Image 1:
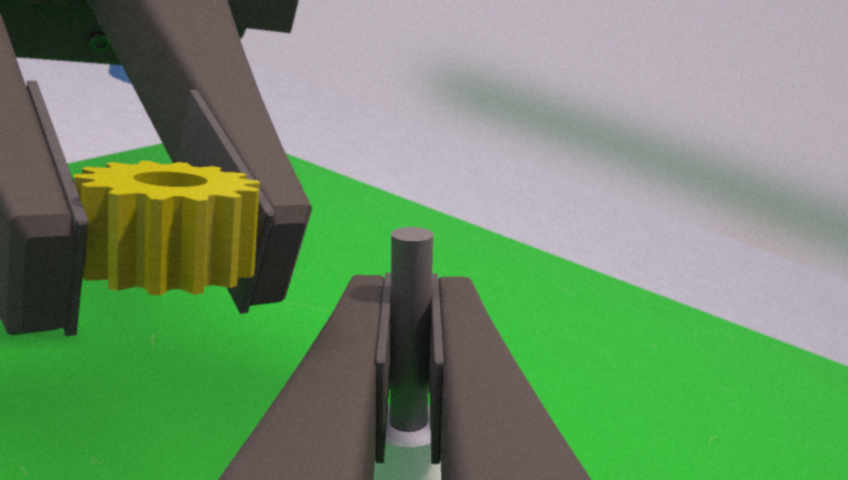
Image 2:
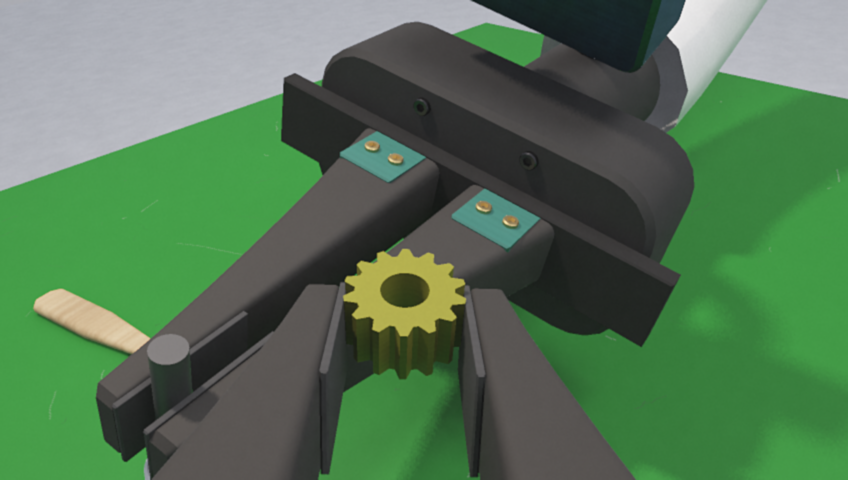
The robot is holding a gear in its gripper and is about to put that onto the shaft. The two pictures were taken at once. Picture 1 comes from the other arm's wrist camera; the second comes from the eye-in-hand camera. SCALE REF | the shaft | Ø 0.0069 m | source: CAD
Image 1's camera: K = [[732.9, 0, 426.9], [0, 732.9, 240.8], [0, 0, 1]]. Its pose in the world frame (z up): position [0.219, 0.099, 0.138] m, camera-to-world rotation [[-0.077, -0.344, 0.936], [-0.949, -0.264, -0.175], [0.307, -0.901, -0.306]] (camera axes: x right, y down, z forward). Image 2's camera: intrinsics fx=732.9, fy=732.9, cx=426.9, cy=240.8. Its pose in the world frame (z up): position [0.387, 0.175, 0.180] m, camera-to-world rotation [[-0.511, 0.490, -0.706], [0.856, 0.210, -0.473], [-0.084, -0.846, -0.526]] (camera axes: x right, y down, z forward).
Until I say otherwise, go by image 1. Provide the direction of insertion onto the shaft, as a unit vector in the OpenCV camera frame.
[-0.03, 0.94, 0.34]

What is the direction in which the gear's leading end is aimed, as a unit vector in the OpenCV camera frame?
[-0.12, 0.96, 0.27]

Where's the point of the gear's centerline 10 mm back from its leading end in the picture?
(170, 185)

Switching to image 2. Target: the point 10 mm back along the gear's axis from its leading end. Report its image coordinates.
(404, 293)

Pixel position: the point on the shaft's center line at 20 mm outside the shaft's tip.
(160, 264)

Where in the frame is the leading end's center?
(403, 333)

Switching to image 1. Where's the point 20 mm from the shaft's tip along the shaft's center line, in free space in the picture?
(415, 109)

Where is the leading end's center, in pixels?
(168, 265)

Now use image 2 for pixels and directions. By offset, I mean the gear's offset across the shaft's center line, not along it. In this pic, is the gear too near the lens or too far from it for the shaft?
Too far

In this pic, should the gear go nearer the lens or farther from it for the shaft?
Nearer

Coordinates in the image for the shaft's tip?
(168, 349)

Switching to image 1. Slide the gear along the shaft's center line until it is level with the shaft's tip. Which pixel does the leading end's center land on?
(172, 301)

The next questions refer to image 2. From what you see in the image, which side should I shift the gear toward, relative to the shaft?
The left

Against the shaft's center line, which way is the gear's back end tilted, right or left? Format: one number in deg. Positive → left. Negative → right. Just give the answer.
+7

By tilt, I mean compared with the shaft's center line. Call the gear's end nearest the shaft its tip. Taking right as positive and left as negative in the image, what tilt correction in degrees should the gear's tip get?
-7°

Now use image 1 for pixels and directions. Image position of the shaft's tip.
(412, 233)

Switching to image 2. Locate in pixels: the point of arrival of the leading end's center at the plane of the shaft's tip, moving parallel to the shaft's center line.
(400, 351)

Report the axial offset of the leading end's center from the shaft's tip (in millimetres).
4.9
